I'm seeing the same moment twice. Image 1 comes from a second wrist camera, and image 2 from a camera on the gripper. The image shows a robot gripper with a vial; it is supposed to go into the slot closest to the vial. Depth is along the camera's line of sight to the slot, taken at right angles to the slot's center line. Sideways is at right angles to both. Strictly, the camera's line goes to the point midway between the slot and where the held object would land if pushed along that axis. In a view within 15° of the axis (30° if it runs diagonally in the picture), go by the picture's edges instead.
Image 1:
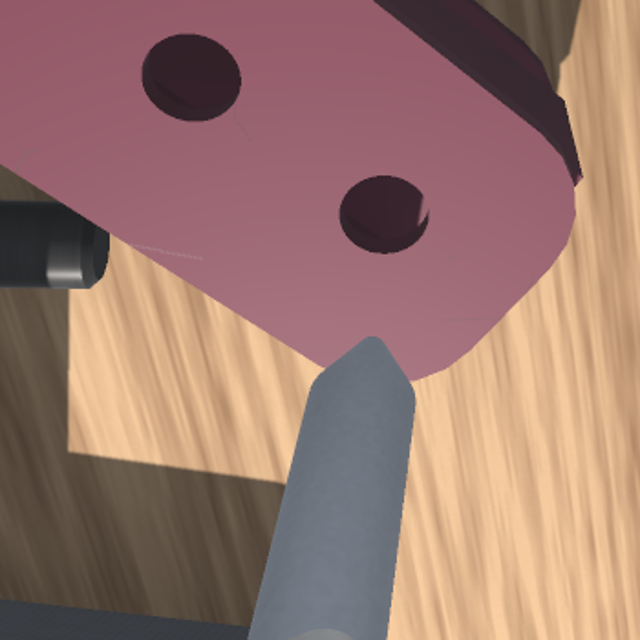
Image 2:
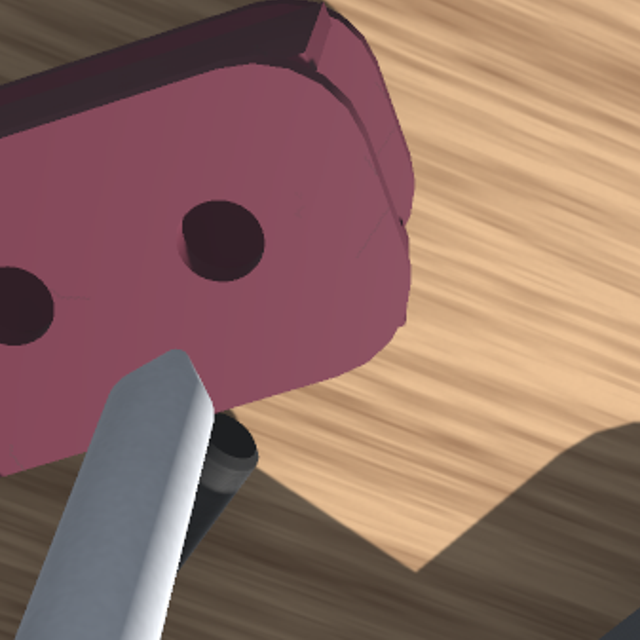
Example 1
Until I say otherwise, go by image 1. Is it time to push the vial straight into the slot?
Not yet. Swing the vial's rear end 3 degrees right and 3 degrees toward the camera, pivoting on its leading end. Then push it straight in.
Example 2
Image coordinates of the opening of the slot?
x=384, y=215
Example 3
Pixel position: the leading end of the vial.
x=372, y=346
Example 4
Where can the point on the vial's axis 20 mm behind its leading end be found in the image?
x=345, y=495
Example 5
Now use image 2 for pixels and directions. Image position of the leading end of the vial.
x=176, y=359
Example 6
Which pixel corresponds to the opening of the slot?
x=220, y=241
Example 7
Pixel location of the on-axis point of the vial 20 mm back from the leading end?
x=131, y=503
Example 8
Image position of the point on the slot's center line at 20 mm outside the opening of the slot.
x=187, y=324
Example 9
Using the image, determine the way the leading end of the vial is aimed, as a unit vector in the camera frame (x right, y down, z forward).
[-0.02, -0.36, 0.93]
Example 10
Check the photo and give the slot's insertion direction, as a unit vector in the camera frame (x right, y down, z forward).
[-0.01, -0.29, 0.96]
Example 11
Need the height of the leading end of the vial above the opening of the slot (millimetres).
26.8 mm
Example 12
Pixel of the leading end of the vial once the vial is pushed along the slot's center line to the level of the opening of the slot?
x=222, y=242
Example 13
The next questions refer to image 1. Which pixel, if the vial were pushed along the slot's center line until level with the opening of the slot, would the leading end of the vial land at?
x=384, y=217
